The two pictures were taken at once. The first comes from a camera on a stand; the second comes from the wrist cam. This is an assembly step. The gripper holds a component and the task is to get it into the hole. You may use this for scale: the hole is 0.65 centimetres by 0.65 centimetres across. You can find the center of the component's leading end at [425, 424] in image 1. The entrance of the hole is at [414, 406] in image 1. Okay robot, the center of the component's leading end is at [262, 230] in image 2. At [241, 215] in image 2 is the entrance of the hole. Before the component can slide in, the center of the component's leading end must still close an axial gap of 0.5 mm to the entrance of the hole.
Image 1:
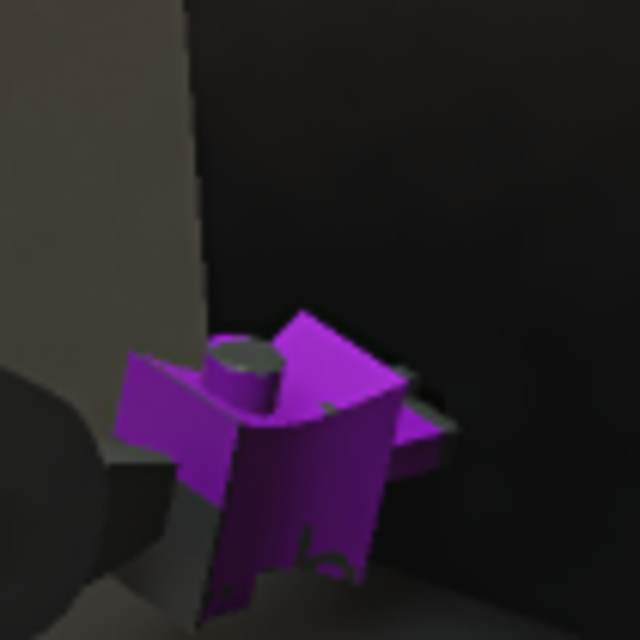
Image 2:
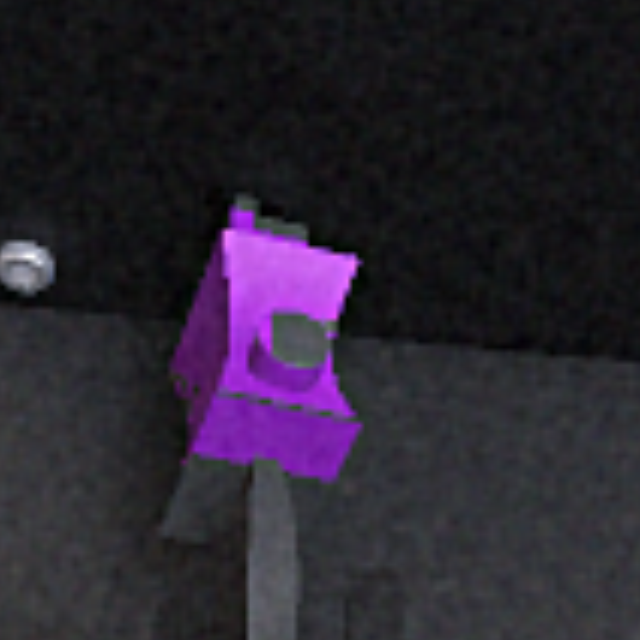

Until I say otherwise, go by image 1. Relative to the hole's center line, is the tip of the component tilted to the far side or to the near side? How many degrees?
Far side, 7 degrees

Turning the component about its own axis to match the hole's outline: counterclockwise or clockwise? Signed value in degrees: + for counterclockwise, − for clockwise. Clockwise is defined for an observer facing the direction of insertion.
18

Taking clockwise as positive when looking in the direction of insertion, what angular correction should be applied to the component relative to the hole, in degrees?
-18°

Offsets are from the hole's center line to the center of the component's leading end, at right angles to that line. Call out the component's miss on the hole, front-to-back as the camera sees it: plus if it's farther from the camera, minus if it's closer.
-1.3 mm

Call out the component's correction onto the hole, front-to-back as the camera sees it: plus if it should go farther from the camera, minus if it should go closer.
+1.3 mm

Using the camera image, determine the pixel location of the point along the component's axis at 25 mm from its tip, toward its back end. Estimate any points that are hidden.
[160, 494]

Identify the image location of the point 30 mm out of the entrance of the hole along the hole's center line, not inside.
[57, 497]

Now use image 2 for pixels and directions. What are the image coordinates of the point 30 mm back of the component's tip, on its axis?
[254, 540]

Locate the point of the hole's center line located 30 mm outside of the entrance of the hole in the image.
[178, 534]

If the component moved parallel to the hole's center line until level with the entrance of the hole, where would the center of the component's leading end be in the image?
[263, 225]

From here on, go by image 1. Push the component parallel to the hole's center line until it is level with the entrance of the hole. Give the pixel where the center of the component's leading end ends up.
[430, 423]
